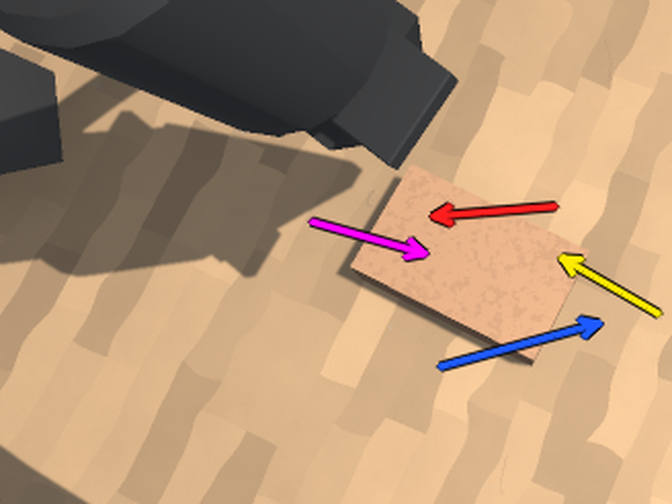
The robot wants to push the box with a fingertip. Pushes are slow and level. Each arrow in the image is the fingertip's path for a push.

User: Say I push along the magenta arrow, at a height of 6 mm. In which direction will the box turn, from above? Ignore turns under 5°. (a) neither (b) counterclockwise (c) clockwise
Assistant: a
